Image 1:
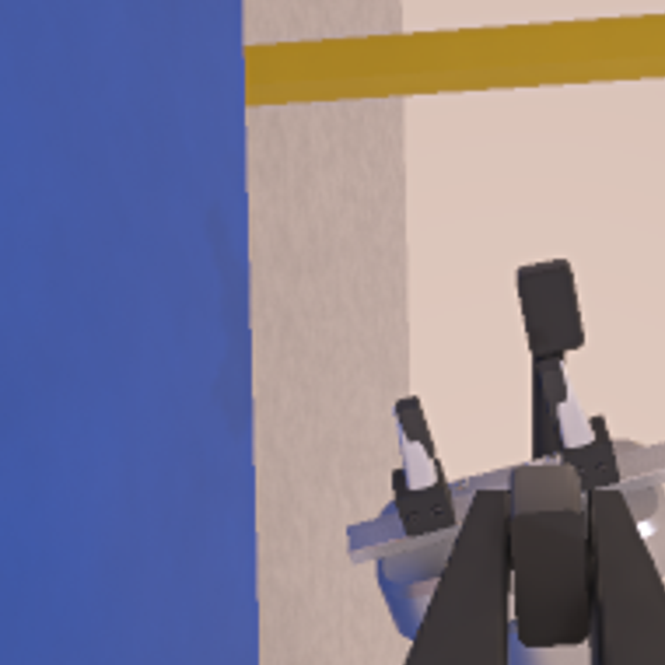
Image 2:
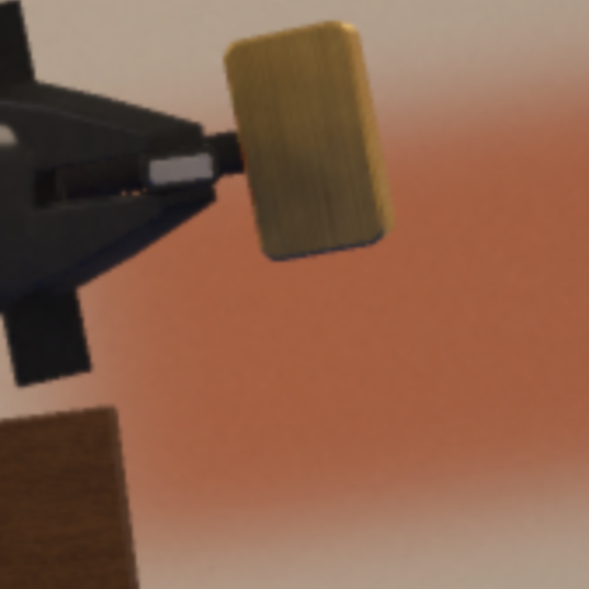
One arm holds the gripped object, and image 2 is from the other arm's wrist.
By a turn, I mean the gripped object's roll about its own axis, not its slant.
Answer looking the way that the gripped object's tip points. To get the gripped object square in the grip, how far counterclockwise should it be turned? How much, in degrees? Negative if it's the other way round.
-4
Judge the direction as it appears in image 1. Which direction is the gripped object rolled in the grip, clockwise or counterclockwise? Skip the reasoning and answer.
counterclockwise
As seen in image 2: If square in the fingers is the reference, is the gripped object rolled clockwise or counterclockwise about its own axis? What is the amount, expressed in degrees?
clockwise, 4 degrees
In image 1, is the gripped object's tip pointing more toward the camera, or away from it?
away
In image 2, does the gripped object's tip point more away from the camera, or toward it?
toward
